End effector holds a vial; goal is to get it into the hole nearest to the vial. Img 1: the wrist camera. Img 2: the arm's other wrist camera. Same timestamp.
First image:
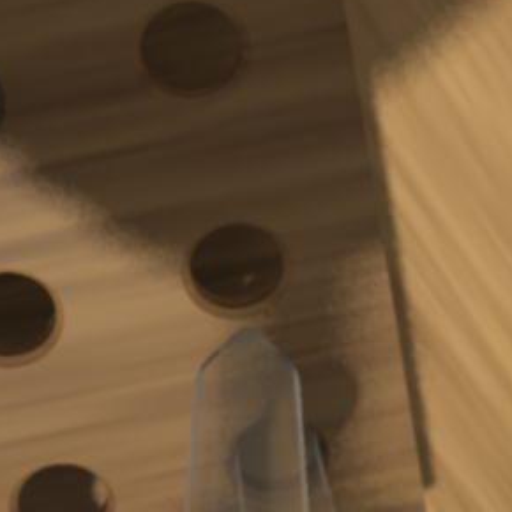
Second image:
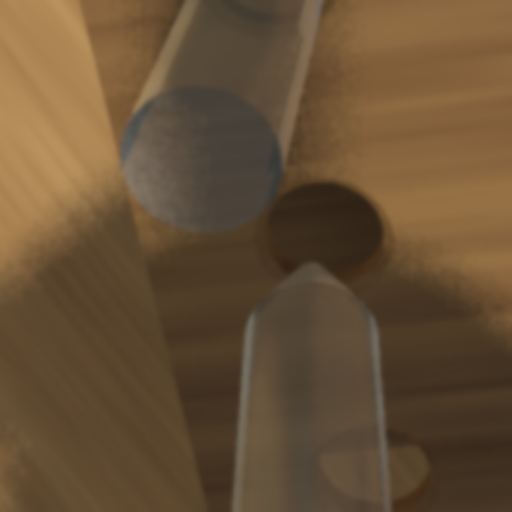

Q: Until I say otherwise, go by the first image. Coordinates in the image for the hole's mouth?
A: [237, 270]
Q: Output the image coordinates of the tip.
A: [247, 337]
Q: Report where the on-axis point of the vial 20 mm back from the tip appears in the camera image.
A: [247, 435]
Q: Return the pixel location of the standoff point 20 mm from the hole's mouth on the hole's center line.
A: [251, 351]
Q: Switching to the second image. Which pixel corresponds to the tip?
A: [311, 276]
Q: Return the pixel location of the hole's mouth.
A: [323, 240]
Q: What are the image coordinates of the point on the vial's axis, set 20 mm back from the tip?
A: [311, 399]
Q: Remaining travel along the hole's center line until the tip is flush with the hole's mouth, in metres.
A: 0.012 m
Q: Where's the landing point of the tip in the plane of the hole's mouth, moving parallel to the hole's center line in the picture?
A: [322, 216]
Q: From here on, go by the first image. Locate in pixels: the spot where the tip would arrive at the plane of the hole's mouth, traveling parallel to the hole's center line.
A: [238, 289]
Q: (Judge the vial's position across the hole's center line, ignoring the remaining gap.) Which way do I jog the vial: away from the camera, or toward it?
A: toward
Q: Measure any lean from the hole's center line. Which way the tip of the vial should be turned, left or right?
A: It should be turned to the left.
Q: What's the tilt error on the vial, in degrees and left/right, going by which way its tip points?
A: 5° right
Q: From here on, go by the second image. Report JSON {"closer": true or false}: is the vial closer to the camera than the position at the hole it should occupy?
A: {"closer": true}
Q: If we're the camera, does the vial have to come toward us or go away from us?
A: away from us
